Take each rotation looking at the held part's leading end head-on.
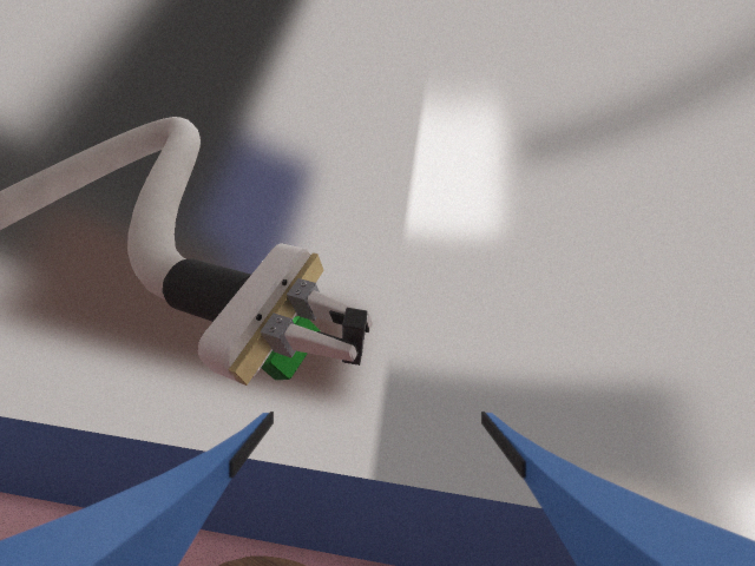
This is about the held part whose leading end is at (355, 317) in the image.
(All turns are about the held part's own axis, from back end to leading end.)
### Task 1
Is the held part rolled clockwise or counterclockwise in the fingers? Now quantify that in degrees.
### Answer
16 degrees counterclockwise
